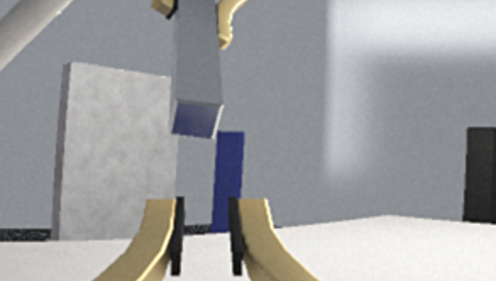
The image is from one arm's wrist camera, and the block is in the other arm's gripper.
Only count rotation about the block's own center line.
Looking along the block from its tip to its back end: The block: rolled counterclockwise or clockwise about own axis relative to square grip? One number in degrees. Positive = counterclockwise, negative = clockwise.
+25

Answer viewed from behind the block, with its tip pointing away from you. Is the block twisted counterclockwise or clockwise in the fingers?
Clockwise

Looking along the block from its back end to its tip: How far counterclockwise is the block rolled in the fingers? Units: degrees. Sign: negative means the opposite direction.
-25

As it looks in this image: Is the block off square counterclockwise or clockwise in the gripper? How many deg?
Counterclockwise, 25°

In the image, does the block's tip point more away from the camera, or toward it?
Toward
